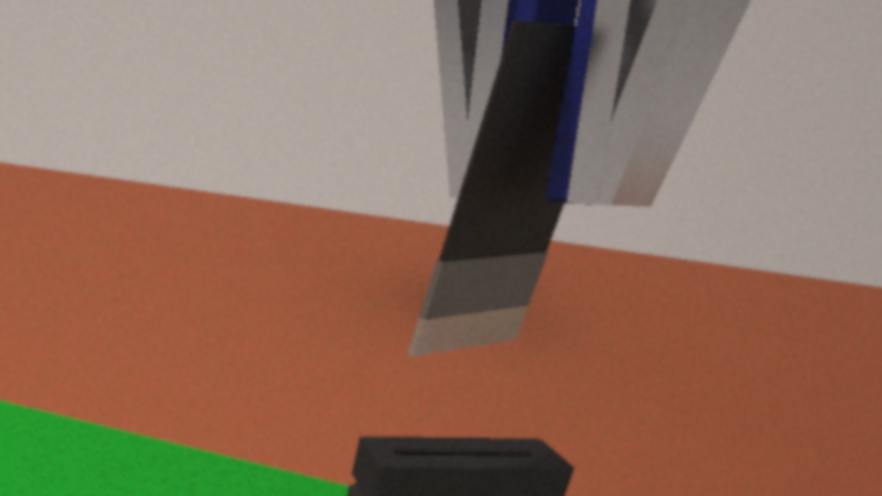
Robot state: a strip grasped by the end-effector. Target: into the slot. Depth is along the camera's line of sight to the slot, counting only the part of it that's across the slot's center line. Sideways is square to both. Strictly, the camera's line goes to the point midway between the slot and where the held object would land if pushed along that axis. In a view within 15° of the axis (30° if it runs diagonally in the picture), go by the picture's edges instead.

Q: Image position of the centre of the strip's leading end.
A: x=463, y=346
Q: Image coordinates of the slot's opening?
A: x=464, y=452
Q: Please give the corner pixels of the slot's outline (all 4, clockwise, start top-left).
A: x=393, y=448, x=530, y=450, x=535, y=455, x=397, y=453
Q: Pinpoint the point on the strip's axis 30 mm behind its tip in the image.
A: x=566, y=44
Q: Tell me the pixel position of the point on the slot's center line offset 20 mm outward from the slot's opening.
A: x=511, y=287
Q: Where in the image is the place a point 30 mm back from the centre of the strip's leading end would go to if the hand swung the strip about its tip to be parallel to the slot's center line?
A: x=544, y=41
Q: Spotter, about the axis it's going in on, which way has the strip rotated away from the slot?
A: Counterclockwise
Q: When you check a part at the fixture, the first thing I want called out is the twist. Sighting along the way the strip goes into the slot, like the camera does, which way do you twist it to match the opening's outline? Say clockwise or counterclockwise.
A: clockwise
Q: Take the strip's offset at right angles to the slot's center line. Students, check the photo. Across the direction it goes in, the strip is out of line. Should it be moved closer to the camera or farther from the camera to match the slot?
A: Farther
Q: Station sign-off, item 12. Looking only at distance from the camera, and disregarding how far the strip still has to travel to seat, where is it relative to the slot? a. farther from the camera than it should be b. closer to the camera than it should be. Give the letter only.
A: b
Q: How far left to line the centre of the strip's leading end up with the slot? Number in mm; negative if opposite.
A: -2.9
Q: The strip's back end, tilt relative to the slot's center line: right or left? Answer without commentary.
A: right
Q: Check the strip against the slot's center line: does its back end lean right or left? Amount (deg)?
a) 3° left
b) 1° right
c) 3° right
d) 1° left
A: c
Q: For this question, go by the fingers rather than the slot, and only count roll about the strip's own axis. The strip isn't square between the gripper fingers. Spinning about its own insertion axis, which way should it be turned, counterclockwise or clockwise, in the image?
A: counterclockwise
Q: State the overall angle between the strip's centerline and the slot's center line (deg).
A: 3°
